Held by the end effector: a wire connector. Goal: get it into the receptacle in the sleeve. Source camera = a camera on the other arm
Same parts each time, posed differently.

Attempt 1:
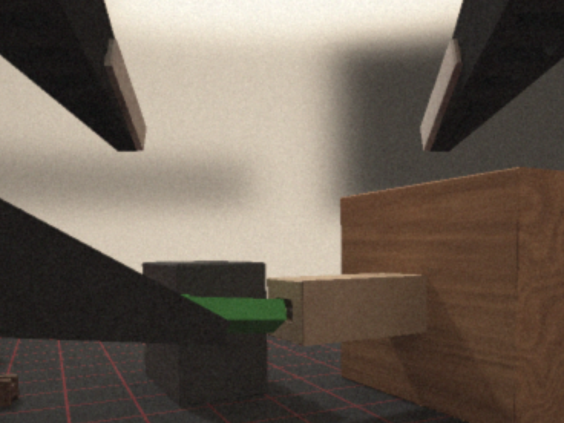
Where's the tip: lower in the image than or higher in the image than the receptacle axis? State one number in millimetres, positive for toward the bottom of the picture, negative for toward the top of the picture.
1.6
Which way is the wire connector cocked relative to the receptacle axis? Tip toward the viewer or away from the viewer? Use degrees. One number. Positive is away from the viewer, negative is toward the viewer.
-2
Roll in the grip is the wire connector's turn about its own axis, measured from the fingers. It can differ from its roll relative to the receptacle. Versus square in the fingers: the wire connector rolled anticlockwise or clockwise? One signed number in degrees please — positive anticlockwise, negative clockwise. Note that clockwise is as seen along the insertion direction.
29
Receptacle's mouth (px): (283, 309)
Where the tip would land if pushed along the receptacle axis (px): (287, 316)

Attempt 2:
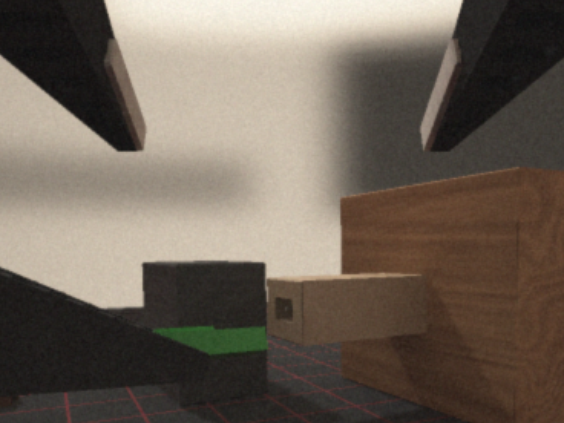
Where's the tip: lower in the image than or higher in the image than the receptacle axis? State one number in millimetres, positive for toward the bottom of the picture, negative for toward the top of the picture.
7.3
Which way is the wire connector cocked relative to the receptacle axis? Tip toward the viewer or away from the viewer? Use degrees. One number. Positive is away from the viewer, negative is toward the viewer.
5
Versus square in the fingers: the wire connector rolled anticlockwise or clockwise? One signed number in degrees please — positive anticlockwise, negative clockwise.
18
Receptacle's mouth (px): (283, 309)
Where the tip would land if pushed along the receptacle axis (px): (290, 338)

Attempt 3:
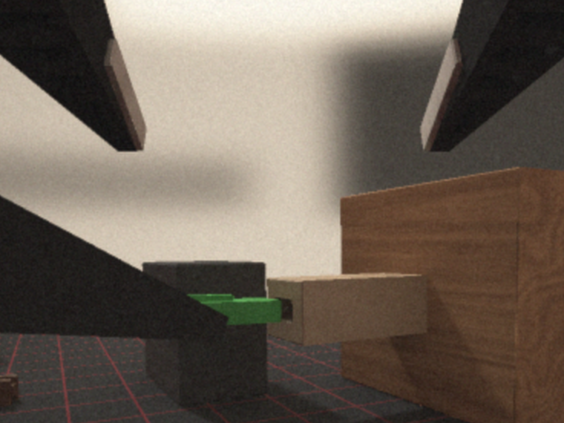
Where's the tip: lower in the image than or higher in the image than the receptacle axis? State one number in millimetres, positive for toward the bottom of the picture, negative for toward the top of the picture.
-0.2
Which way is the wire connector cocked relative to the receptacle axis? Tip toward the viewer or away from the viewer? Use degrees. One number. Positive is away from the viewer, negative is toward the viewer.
2
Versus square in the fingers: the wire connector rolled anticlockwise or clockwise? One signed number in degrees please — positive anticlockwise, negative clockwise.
0
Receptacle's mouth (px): (283, 309)
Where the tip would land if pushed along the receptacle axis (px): (280, 309)

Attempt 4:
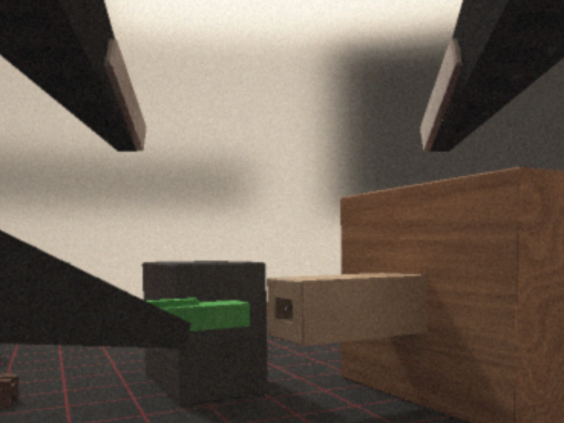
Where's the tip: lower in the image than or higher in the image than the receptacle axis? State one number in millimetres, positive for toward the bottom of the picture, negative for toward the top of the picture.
0.0
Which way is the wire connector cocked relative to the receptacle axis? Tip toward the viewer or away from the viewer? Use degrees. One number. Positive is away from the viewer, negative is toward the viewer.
0
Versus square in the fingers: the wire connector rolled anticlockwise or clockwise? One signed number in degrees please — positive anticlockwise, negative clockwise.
0
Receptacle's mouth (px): (283, 309)
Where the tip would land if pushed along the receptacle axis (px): (283, 309)

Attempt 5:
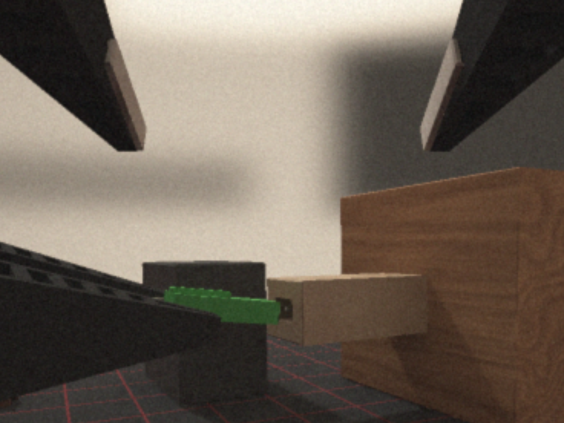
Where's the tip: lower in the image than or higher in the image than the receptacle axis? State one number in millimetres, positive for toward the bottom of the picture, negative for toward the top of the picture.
0.3
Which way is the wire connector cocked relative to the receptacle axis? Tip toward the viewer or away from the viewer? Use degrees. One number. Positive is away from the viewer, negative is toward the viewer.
-3
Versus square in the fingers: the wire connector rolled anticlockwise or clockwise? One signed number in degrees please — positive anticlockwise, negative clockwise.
8
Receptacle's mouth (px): (283, 309)
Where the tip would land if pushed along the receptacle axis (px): (287, 310)

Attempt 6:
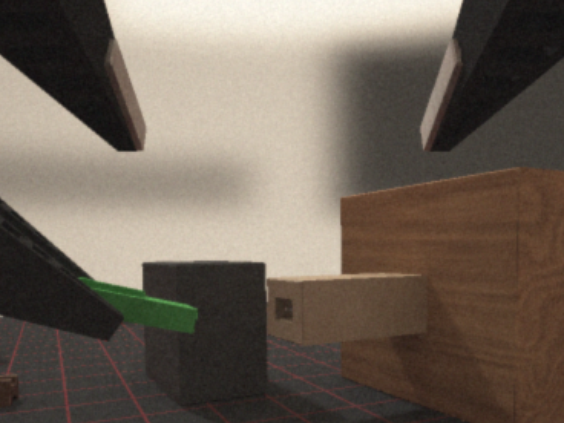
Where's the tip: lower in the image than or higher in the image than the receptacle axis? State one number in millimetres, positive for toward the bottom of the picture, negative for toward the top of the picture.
0.6
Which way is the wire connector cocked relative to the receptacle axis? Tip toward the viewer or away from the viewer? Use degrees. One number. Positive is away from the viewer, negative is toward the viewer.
0
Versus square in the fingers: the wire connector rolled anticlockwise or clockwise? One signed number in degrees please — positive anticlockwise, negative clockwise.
7
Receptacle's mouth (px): (283, 309)
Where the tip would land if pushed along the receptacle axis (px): (285, 311)

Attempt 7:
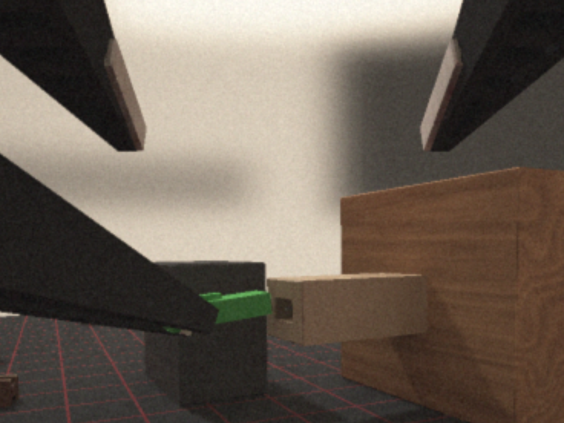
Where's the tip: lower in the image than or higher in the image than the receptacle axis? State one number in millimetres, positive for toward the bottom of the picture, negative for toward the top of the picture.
-2.4
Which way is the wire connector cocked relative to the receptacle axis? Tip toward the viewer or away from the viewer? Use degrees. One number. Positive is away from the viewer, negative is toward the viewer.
-4
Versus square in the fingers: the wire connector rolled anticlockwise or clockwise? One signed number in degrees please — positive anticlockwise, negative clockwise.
-9
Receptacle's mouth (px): (283, 309)
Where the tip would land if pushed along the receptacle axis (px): (275, 301)

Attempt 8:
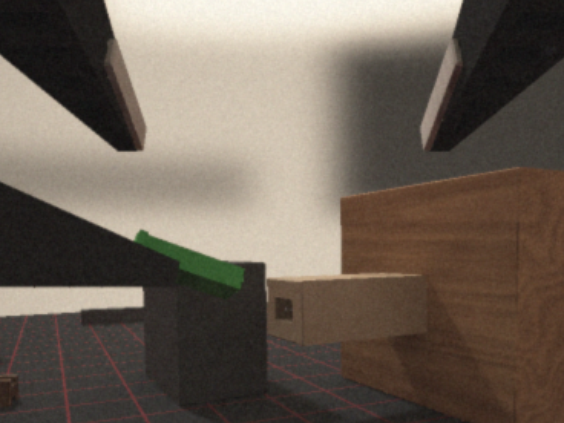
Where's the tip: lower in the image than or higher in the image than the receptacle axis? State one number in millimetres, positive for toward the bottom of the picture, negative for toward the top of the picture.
-7.0
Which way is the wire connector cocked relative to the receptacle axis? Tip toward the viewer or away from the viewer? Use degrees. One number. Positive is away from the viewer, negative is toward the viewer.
-5
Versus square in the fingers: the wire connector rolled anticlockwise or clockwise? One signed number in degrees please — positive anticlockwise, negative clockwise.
19
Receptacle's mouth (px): (283, 309)
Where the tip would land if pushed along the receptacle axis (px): (282, 282)
